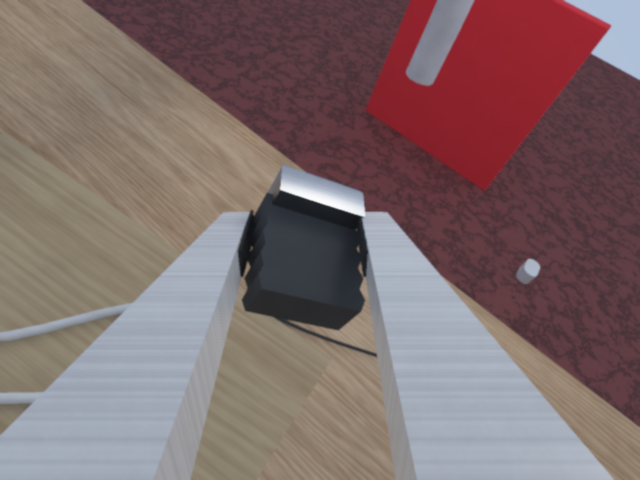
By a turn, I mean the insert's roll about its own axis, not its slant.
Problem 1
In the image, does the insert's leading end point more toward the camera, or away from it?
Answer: away
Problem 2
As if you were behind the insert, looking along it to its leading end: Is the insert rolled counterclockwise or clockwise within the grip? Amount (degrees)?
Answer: clockwise, 26 degrees
